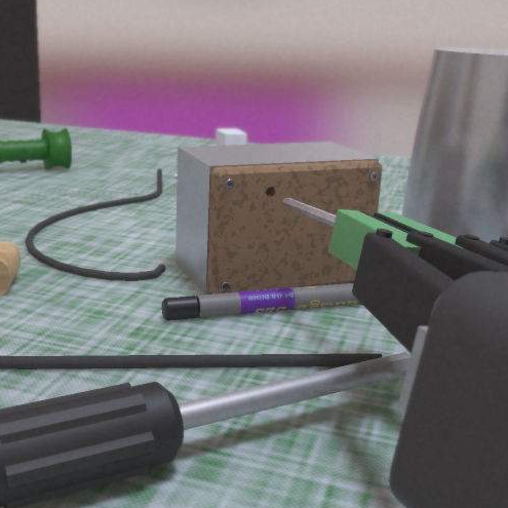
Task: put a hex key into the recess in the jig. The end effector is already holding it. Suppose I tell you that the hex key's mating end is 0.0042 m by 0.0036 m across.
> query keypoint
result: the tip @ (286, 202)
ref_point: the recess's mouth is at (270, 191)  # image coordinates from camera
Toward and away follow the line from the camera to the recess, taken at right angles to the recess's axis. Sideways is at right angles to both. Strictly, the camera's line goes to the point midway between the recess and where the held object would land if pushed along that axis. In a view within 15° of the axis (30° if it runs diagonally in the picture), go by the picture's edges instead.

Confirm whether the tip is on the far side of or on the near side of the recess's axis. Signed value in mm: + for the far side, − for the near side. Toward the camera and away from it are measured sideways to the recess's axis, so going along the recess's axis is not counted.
+3
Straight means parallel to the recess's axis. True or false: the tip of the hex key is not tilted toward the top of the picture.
True
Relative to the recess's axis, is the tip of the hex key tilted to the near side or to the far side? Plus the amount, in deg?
Near side, 2°
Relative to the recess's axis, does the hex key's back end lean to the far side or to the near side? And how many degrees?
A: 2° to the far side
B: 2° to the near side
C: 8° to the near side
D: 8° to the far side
A
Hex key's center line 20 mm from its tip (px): (312, 212)
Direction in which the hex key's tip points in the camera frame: [-0.42, -0.24, 0.88]
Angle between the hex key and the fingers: 4°
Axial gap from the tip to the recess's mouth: 10 mm
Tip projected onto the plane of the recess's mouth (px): (275, 196)
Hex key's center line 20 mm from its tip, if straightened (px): (309, 215)
